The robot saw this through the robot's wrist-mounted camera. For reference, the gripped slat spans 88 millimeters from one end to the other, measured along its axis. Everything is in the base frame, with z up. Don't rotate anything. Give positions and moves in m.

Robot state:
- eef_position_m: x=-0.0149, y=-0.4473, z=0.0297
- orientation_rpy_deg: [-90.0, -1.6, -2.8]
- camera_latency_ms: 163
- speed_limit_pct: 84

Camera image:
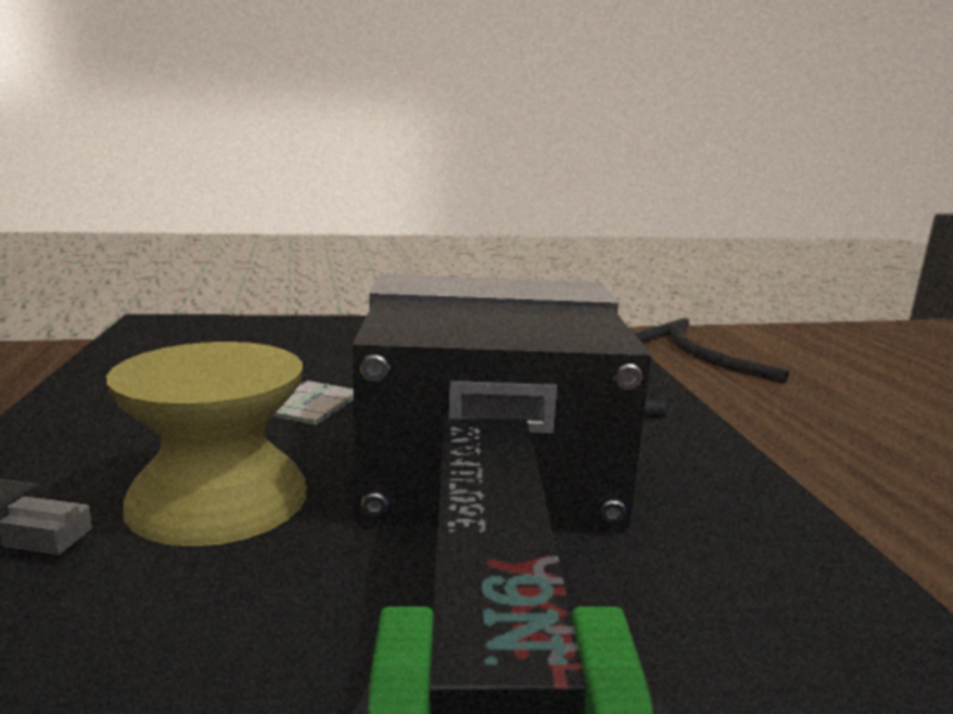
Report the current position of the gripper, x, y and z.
x=-0.0149, y=-0.4473, z=0.0297
